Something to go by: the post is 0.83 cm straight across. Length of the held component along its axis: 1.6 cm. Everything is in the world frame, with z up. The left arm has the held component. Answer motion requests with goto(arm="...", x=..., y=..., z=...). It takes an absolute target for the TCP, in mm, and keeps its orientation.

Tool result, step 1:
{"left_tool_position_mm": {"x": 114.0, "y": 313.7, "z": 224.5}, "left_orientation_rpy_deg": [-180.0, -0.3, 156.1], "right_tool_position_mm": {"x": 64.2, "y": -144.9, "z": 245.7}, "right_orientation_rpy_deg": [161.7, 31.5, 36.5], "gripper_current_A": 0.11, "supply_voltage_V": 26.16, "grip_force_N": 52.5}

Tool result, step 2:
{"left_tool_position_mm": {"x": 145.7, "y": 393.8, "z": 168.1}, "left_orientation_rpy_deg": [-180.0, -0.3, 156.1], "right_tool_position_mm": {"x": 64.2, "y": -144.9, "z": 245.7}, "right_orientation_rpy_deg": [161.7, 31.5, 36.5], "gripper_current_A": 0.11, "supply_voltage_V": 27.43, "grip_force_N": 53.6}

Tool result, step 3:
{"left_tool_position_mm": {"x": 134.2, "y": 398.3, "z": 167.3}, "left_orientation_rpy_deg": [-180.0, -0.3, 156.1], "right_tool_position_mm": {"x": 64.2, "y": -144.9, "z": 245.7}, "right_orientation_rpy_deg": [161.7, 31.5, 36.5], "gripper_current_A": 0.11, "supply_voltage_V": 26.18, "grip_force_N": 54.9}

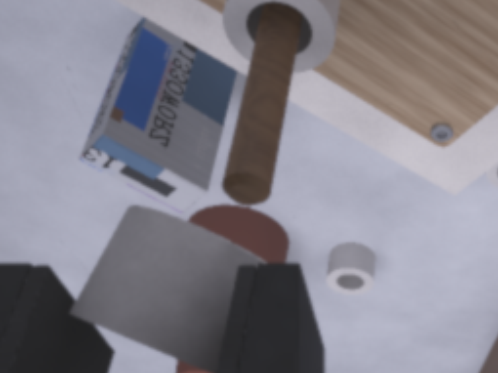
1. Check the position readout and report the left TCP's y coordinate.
398.3

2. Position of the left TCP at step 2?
{"x": 145.7, "y": 393.8, "z": 168.1}

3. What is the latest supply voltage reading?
26.18 V

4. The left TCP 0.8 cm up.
goto(arm="left", x=134.2, y=398.3, z=175.3)
